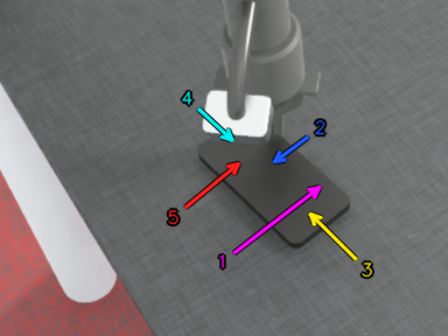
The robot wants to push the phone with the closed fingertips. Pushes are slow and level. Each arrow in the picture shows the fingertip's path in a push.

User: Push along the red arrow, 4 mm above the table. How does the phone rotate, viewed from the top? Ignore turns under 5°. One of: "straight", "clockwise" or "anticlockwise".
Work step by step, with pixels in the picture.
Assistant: The push goes from (186, 206) to (238, 164).
In the picture, it goes mostly right.
The center of mass is at (272, 177).
The push's line passes above the center of mass.
Pushing right, above the center of mass, turns it clockwise.
Answer: clockwise
